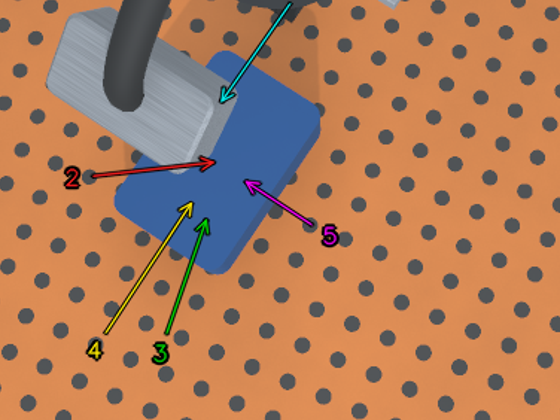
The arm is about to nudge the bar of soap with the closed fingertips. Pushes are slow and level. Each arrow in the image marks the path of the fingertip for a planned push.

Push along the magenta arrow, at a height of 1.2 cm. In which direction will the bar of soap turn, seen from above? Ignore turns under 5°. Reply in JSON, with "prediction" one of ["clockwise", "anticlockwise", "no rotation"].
{"prediction": "no rotation"}
